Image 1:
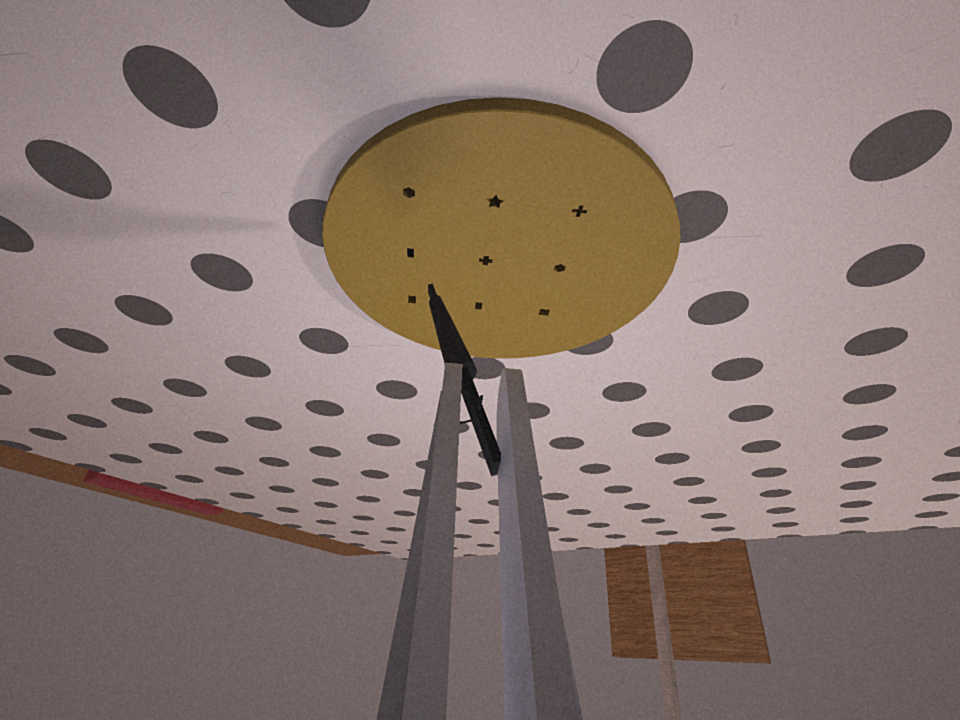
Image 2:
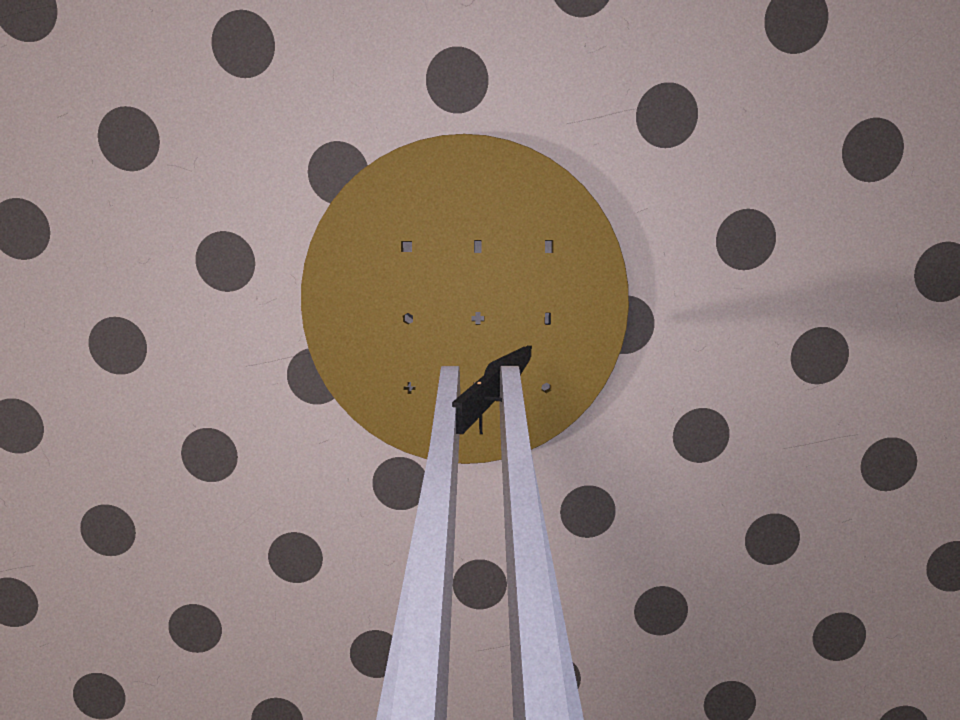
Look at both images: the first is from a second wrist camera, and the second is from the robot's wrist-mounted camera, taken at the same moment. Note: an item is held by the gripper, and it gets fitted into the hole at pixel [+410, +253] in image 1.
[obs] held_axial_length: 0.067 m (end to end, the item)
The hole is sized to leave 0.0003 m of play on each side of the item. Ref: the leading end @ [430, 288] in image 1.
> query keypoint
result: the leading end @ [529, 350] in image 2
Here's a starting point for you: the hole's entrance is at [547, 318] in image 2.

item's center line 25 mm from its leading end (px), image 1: [451, 344]
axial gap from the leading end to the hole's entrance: 23.3 mm
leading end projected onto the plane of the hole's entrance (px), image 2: [524, 343]
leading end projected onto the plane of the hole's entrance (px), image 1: [436, 236]
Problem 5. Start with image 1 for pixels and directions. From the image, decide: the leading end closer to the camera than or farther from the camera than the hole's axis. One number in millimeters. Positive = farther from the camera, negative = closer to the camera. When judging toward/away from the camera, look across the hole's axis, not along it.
-10.7
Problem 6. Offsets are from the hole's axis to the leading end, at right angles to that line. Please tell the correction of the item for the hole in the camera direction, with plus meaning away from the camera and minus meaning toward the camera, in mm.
+10.7 mm
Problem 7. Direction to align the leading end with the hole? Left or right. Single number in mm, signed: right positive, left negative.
-8.4
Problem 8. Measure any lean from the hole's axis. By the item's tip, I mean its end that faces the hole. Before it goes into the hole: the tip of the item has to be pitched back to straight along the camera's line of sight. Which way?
Toward the lens
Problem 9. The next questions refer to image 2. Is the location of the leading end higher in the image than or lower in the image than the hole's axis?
lower
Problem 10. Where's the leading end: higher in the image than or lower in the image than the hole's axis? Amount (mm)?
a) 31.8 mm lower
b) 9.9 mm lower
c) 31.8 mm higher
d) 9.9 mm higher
b
